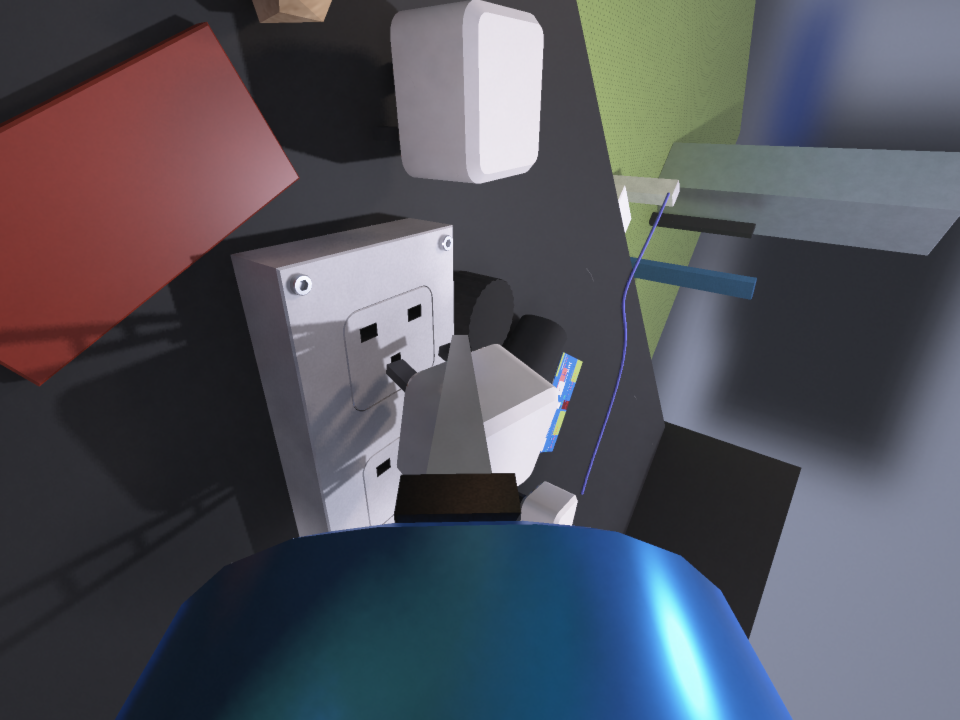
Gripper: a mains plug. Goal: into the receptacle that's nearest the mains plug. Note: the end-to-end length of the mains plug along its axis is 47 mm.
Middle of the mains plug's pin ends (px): [417, 377]
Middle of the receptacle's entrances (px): [395, 346]
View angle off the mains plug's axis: 54°
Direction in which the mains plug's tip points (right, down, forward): [-0.66, -0.54, 0.52]
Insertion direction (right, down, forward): [-0.82, -0.28, 0.50]
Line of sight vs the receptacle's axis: 49°
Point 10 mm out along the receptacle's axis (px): [415, 354]
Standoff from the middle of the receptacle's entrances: 7.8 mm
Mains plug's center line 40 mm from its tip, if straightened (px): [511, 414]
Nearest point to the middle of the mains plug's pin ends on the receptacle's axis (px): [411, 352]
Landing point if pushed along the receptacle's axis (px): [401, 370]
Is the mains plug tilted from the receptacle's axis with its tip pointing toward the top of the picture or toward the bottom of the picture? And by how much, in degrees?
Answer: Up, 17°
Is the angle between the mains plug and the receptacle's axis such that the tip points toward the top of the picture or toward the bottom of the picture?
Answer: Up
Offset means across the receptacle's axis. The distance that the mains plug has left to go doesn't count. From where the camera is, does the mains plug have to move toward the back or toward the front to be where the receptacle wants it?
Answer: front
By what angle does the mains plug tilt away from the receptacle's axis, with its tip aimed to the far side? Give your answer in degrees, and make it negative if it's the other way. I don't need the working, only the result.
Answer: 2
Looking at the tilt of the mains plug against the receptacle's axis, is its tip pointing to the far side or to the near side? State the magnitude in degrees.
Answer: Far side, 2°
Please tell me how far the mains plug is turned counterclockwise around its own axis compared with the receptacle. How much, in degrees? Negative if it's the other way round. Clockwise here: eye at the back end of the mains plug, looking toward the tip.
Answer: 0
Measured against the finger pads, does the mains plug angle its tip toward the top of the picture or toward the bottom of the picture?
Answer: Up
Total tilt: 17°
